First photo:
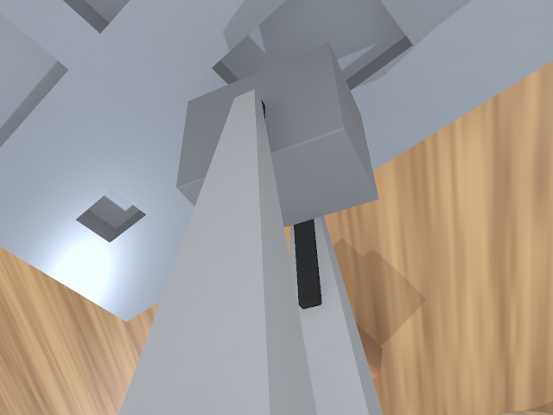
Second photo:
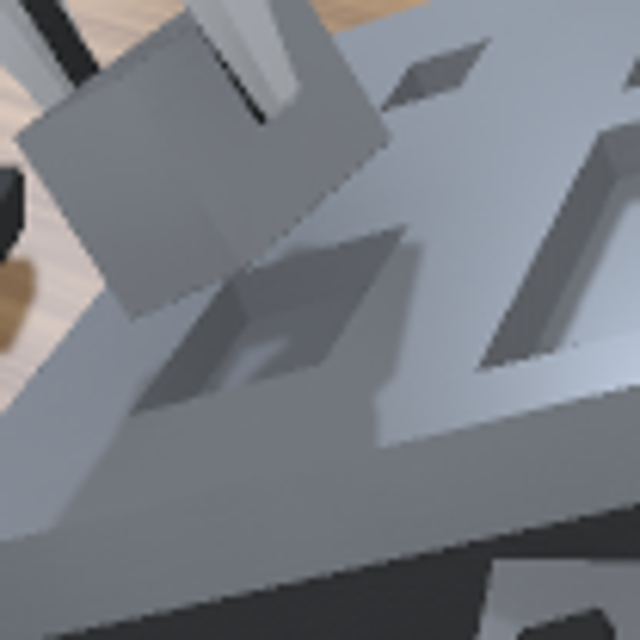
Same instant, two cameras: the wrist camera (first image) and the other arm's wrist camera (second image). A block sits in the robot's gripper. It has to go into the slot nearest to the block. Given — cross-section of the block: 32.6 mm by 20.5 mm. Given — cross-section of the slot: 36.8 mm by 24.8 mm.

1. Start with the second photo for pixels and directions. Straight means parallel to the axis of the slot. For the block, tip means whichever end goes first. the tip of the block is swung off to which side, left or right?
right
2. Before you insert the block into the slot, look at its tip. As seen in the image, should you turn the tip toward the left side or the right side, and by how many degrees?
The left side, 8 degrees
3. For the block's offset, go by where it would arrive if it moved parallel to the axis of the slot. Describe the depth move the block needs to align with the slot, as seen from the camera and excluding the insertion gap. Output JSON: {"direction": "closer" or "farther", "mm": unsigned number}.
{"direction": "closer", "mm": 10.9}
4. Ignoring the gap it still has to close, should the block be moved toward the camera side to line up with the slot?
Yes
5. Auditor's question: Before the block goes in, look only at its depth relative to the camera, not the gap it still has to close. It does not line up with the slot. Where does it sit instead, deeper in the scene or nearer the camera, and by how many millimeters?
Deeper in the scene, 10.9 mm
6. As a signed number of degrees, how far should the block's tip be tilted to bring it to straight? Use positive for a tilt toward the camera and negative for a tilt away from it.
-8°
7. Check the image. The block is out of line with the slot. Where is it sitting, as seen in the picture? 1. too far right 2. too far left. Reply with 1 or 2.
1
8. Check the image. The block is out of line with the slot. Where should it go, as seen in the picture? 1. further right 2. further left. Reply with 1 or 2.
2
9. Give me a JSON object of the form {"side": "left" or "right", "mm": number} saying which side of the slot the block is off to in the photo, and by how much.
{"side": "right", "mm": 3.1}
